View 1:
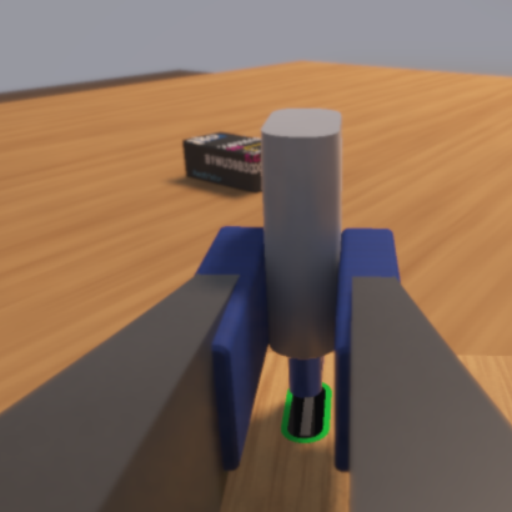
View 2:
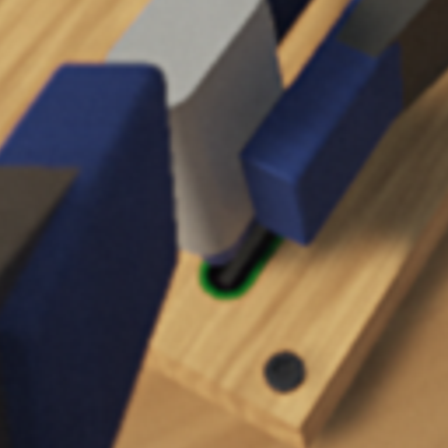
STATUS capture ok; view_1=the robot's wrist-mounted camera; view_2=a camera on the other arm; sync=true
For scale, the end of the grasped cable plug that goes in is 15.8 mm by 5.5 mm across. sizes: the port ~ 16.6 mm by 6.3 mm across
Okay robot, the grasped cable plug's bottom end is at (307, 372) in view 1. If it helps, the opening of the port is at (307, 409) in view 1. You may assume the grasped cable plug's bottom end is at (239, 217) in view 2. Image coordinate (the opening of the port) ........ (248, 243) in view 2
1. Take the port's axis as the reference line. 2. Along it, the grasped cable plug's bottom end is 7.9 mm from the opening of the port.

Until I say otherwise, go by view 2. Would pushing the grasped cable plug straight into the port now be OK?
Yes. It's lined up and straight, so push it straight in.
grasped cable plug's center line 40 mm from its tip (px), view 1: (303, 140)
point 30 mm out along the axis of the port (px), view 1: (304, 254)
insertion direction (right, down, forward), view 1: [-0.01, 0.90, 0.44]
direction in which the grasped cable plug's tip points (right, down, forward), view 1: [-0.02, 0.90, 0.44]
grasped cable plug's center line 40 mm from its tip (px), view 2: (187, 44)
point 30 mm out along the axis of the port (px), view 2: (215, 131)
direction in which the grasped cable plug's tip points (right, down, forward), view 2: [0.02, 0.47, 0.89]
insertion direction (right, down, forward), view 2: [0.01, 0.46, 0.89]
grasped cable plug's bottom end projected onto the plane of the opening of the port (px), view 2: (247, 243)
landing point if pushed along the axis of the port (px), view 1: (308, 409)
